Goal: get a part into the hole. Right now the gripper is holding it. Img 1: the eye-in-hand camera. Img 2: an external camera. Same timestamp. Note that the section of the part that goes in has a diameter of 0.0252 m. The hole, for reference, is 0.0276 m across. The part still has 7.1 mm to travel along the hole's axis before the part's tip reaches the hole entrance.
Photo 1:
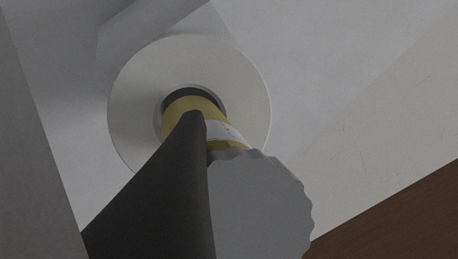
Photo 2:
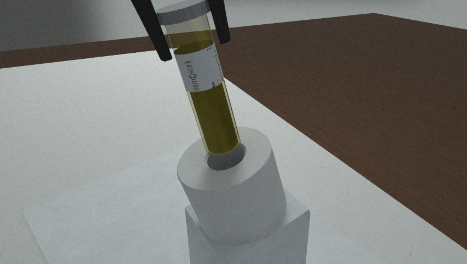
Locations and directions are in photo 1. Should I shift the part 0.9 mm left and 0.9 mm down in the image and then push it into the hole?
No. That move goes the wrong way. Swing the part's rear end 6.1 degrees left, pivoting on its tip. Shift the part 0.9 mm left and 0.9 mm up in the image. Then push it straight in.
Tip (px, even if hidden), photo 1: (191, 125)
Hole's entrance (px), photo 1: (189, 120)
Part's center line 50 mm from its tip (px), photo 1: (208, 162)
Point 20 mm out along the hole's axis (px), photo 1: (189, 130)
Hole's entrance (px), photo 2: (225, 155)
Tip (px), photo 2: (223, 146)
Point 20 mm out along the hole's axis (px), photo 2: (216, 132)
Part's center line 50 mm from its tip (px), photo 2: (203, 80)
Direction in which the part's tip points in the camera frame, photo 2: [0.24, 0.85, 0.46]
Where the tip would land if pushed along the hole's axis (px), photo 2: (226, 154)
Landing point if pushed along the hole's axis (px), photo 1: (192, 122)
